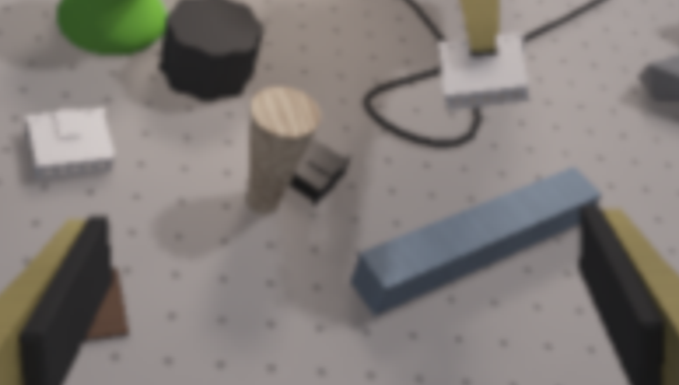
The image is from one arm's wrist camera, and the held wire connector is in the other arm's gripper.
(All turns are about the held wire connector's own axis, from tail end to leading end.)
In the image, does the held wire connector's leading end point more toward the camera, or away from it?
Toward
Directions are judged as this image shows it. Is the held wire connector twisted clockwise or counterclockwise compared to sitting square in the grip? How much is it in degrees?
Counterclockwise, 2°
